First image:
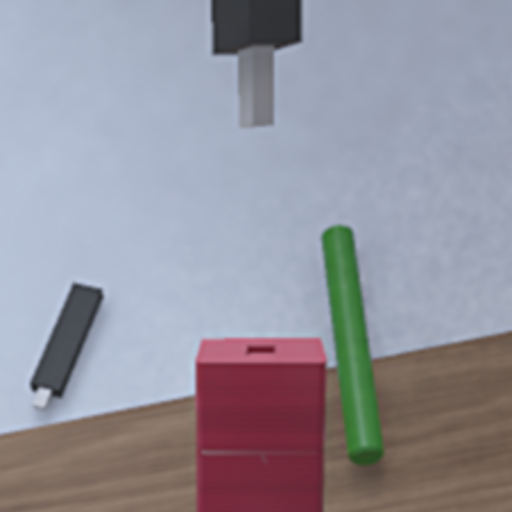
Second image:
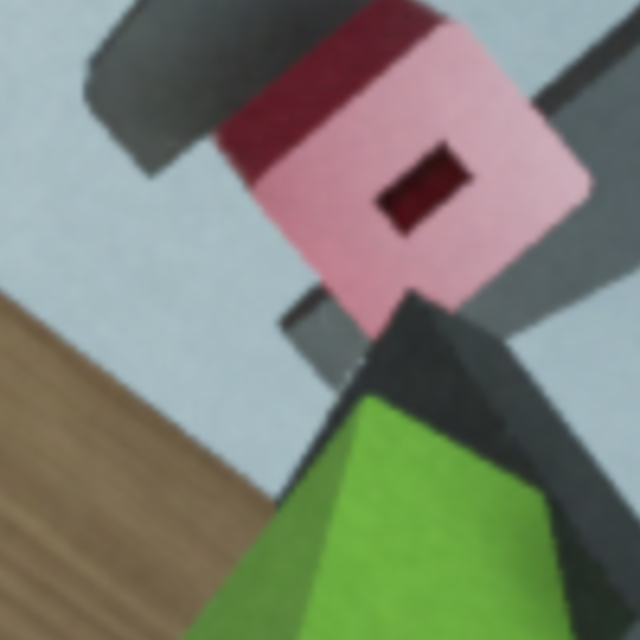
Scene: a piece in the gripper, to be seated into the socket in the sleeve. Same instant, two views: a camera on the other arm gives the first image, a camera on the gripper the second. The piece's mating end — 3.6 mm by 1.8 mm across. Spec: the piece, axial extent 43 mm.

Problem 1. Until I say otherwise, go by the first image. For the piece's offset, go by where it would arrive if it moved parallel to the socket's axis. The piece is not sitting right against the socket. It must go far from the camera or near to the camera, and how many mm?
Near to the camera, by 6.8 mm.
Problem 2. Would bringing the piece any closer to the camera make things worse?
No
